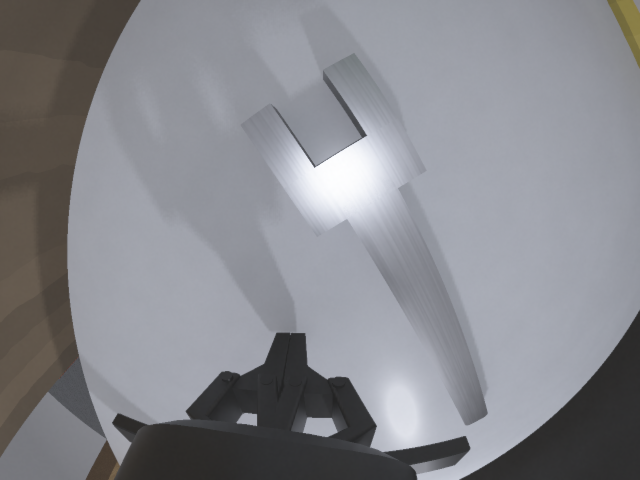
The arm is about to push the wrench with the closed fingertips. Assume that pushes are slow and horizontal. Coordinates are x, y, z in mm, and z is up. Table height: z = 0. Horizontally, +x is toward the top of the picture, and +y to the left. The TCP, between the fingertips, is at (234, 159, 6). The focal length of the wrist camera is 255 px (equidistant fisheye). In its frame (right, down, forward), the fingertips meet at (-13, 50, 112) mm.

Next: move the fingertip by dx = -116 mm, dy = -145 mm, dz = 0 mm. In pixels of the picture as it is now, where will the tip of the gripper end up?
(473, 426)

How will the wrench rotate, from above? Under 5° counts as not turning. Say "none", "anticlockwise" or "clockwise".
none

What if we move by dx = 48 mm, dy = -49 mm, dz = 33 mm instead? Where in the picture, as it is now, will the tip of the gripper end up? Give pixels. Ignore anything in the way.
(449, 296)

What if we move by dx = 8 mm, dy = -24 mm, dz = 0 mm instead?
(343, 335)
